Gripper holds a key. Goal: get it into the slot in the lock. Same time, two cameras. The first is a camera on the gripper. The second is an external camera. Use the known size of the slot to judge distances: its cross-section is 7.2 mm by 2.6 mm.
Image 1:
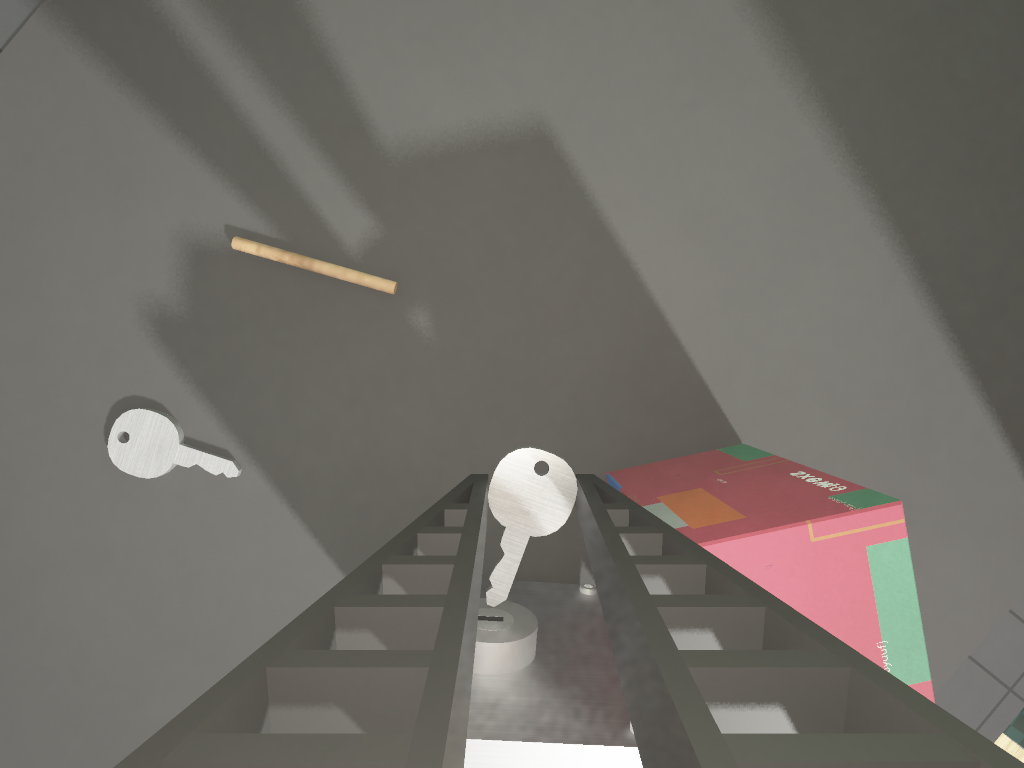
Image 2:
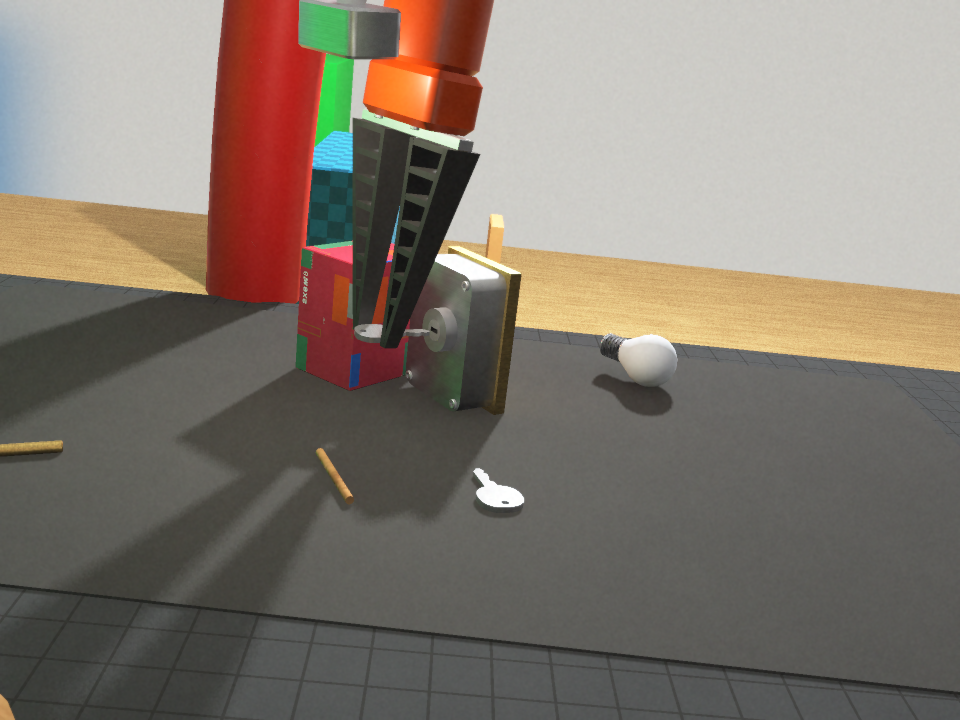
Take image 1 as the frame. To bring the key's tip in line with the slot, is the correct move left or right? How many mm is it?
0.1 mm right

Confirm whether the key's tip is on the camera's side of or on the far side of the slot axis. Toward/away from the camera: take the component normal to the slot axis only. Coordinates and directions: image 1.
far side

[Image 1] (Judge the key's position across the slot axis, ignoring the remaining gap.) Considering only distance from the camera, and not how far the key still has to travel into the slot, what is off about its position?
It is too far from the camera

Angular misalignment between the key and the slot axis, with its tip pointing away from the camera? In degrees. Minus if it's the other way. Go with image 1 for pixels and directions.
-1

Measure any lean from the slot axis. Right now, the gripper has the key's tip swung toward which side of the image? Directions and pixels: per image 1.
Left

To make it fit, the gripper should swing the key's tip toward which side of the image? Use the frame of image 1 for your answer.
Right
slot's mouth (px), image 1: (489,618)
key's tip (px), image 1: (490,604)
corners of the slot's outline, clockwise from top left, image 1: (476,615), (503,617), (503,621), (476,620)
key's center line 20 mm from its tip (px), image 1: (516,534)
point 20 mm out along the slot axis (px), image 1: (495,544)
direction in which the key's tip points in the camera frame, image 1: [-0.34, 0.94, 0.03]
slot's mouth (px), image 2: (434,330)
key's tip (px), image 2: (429,332)
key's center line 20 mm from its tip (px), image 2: (395,333)
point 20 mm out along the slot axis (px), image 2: (404,333)
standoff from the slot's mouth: 3.4 mm
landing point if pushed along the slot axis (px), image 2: (434,332)
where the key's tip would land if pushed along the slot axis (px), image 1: (489,616)

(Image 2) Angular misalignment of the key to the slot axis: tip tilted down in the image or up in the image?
down

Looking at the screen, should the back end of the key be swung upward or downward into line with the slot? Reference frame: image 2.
downward
